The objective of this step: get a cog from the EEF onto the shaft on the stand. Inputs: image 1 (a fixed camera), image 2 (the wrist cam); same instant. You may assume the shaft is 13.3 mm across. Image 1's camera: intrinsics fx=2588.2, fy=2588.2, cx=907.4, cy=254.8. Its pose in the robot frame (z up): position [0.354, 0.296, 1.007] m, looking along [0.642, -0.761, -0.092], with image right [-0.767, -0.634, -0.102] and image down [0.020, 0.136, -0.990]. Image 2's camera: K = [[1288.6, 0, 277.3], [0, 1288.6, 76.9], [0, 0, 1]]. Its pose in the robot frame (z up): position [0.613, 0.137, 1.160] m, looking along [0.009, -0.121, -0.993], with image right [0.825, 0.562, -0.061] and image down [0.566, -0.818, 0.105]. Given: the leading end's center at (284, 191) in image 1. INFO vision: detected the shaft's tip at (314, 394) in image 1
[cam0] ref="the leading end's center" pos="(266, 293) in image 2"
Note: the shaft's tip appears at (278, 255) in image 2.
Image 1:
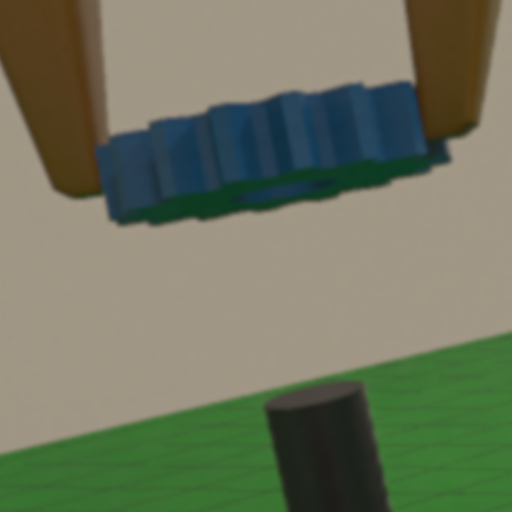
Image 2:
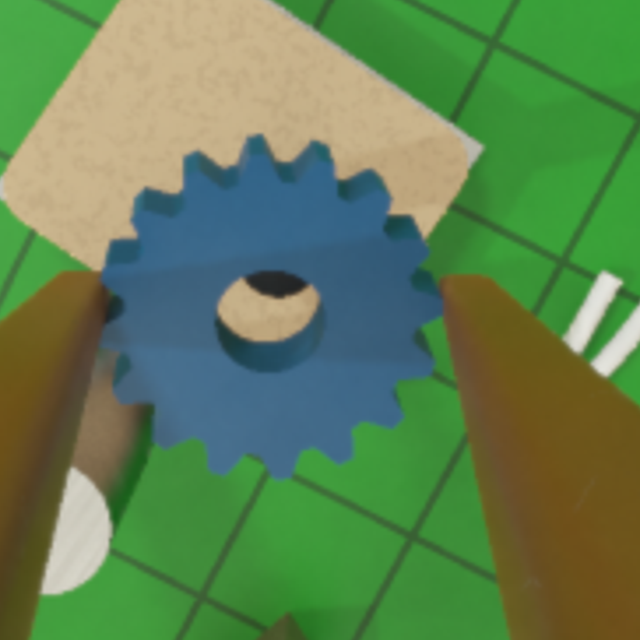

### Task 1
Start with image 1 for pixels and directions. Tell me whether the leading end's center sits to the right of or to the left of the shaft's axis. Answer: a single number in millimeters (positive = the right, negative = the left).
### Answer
1.8

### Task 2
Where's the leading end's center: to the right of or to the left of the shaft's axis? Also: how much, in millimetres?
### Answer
1.8 mm right

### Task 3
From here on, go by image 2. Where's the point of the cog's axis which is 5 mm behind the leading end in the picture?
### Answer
(268, 307)

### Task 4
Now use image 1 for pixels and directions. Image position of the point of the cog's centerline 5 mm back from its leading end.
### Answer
(276, 153)

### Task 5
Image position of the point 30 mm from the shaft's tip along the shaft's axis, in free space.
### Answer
(265, 170)

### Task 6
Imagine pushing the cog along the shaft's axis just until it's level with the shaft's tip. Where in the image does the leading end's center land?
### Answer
(327, 390)

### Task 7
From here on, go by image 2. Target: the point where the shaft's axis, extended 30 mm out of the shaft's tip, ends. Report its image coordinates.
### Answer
(278, 291)

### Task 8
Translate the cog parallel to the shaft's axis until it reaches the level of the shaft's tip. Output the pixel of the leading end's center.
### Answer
(268, 261)

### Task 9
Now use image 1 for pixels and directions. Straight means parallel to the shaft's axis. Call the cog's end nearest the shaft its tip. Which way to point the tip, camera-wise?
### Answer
Away from the camera.

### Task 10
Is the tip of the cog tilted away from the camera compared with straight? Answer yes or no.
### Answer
no
